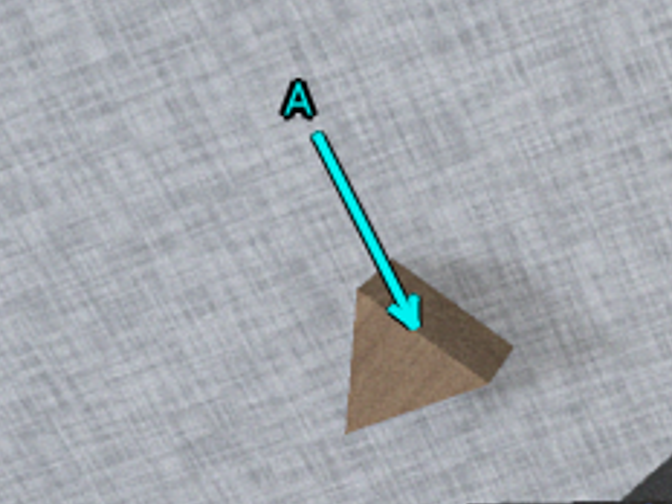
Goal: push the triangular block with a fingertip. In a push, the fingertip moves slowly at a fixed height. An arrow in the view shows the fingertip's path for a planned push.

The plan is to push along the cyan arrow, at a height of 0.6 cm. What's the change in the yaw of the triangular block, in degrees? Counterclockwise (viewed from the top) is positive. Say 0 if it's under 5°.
0
